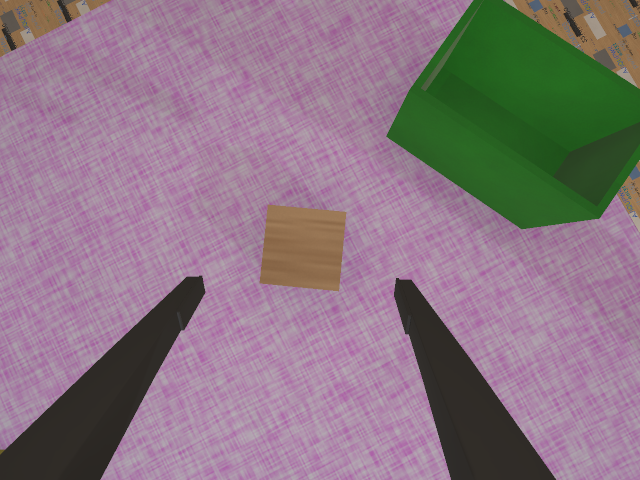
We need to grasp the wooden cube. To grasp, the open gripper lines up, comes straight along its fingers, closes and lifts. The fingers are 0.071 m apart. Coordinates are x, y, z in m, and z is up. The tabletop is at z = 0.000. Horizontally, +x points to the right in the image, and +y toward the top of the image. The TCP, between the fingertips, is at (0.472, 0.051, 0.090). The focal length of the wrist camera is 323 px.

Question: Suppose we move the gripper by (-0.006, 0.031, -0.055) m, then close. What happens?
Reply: It's held firmly, and lifts cleanly.

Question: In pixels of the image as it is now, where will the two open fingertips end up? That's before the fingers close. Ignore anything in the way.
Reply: (231, 217) and (361, 219)

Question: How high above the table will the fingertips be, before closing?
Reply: 0.035 m

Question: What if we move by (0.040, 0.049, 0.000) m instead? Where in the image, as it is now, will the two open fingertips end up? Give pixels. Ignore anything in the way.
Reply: (312, 153) and (501, 155)

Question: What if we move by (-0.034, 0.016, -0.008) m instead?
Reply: (128, 241) and (304, 244)

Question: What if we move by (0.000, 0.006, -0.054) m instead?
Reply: (241, 263) and (373, 265)

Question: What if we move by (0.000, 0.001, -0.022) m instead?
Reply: (222, 276) and (384, 278)

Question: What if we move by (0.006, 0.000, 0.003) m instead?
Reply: (216, 284) and (412, 287)

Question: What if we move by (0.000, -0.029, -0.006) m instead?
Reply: (208, 356) and (392, 360)
